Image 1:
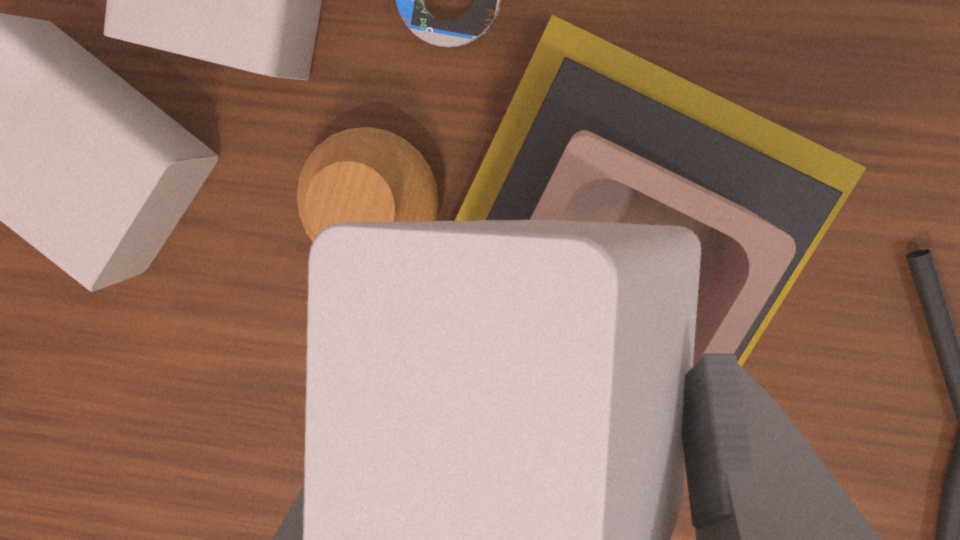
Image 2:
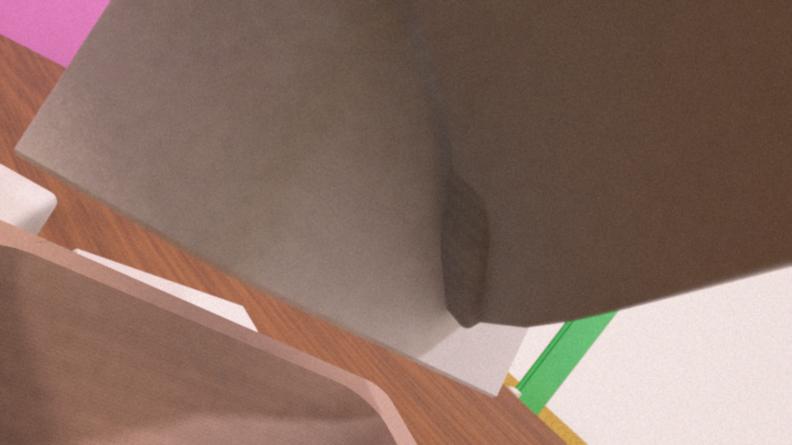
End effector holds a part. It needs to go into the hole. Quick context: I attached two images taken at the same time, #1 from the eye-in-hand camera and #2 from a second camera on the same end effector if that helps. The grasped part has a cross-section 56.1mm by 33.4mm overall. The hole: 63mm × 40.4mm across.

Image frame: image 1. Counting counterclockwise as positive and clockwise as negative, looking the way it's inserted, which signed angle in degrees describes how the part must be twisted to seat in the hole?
-25°
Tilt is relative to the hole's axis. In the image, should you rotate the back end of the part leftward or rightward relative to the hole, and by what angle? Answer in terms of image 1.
Rightward, 14°
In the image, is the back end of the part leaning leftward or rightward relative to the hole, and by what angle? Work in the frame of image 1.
Leftward, 14°
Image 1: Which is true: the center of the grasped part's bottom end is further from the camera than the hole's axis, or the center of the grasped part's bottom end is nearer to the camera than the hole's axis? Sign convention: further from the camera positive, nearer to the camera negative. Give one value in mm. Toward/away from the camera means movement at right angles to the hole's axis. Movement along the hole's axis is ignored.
0
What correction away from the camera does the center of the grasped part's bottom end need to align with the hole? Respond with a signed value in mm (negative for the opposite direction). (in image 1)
0
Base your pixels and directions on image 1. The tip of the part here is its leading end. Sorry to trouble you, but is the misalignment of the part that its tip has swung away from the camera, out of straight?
Yes
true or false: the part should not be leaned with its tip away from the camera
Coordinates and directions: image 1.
true
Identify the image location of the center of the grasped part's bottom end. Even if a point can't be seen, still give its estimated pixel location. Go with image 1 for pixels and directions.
[603, 366]
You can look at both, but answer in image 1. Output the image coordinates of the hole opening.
[603, 338]
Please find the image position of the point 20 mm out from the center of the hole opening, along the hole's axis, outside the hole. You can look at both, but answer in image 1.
[605, 370]
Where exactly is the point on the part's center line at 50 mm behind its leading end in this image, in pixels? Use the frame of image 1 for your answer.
[518, 438]
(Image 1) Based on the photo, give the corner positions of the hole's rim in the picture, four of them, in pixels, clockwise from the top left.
[587, 165], [764, 253], [617, 495], [459, 414]
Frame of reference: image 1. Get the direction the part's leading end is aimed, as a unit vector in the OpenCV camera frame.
[0.39, -0.07, 0.92]
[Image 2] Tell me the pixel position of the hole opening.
[224, 416]
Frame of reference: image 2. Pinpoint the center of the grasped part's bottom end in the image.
[301, 299]
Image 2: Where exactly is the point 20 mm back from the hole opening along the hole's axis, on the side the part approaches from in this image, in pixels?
[322, 277]
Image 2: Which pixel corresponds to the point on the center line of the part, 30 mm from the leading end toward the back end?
[422, 75]
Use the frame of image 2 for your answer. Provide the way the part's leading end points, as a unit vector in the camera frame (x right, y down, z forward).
[-0.46, 0.88, -0.15]
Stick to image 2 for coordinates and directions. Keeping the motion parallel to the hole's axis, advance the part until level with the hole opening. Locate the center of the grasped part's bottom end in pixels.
[219, 414]
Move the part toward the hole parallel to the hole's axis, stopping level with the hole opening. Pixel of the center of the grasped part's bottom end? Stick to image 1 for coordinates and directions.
[601, 340]
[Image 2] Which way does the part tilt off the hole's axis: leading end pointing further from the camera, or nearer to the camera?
Nearer
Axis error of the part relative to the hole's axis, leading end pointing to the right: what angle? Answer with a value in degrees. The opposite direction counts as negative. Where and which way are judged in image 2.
7
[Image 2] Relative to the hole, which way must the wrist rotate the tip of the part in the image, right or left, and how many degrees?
Left, 7 degrees
